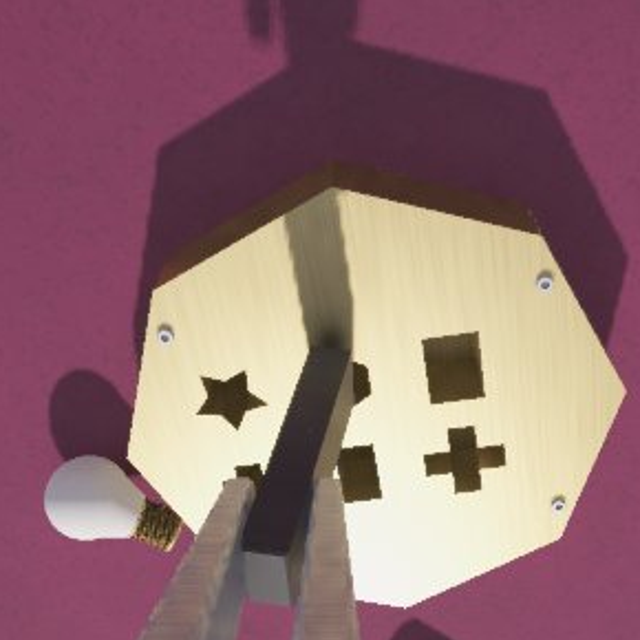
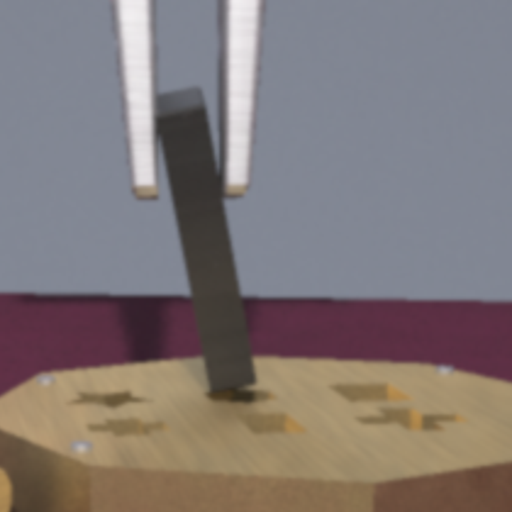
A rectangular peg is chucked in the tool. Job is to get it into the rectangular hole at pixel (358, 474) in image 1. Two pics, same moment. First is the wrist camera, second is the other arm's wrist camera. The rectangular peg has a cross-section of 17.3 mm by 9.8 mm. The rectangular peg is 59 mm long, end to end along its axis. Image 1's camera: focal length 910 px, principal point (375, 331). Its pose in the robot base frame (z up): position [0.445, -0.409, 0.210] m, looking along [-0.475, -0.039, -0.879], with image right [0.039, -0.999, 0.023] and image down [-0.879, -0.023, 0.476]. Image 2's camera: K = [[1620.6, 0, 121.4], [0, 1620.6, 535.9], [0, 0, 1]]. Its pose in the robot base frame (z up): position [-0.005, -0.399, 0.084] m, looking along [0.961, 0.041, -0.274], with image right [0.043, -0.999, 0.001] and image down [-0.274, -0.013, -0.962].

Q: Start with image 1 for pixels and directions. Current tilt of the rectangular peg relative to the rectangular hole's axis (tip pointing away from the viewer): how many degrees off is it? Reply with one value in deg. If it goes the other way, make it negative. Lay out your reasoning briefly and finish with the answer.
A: Tip at (333, 373)
50 mm back along its center line: (278, 542)
If it were straight, that would be at (328, 509)
The difference has a component of 40.6 px away from the viewer
At about 4.02 px/mm, that's 40.6 / 4.02 = 10.1 mm
Its tail end leans asin(10.1 / 50) = 12° that way, so its tip points toward the viewer
Answer: -12

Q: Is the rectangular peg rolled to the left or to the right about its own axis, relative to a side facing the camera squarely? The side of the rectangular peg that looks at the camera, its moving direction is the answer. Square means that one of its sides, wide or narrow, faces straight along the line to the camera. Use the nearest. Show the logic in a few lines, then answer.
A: Across its tip, its midline runs from (316, 371) to (350, 375)
Square to the camera, that would run from (316, 368) to (350, 379)
So it's rolled about 16° to the left
Answer: left

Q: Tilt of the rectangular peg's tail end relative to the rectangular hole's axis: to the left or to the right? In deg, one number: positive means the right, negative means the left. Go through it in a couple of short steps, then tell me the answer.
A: Tip at (333, 373)
50 mm back along its center line: (278, 542)
If it were straight, that would be at (328, 509)
The difference has a component of 52.2 px to the left
At about 5.18 px/mm, that's 52.2 / 5.18 = 10.1 mm
Its tail end leans asin(10.1 / 50) = 12° that way, so its tip points to the right
Answer: -12

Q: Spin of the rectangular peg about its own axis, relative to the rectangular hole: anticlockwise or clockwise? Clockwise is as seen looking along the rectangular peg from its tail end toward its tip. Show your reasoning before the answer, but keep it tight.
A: Across its tip, its midline runs from (316, 371) to (350, 375)
Matched to the rectangular hole, that would run from (316, 373) to (350, 373)
So it's rolled about 8° clockwise
Answer: clockwise

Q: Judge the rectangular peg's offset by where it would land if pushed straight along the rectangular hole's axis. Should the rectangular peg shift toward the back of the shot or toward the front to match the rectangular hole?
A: Toward the back
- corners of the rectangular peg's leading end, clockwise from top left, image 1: (314, 346), (349, 350), (351, 399), (318, 395)
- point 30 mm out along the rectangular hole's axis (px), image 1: (359, 554)
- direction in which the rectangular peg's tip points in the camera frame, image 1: [0.18, -0.63, 0.75]
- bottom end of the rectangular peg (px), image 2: (231, 374)
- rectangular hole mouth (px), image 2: (270, 422)
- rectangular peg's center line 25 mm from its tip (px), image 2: (209, 262)
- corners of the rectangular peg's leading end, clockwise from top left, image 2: (208, 364), (247, 356), (254, 384), (213, 393)
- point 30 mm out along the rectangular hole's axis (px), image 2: (274, 265)
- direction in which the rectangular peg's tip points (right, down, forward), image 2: [0.21, 0.87, 0.45]
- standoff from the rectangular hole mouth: 3.5 mm
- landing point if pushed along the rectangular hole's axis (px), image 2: (230, 391)
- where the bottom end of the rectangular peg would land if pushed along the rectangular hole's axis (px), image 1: (333, 366)

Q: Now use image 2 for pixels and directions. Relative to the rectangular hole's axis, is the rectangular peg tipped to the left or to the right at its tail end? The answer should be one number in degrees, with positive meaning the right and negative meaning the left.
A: -11

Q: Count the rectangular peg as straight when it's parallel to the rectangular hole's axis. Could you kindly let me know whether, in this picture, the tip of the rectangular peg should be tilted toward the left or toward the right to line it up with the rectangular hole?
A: The tip should be tilted toward the left.

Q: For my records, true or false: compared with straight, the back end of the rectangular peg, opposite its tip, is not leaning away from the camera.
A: True

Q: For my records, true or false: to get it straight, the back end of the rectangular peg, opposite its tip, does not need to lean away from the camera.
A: False

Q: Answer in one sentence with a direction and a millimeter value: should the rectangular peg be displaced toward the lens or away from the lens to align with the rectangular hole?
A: It should be displaced 32.1 mm toward the lens.
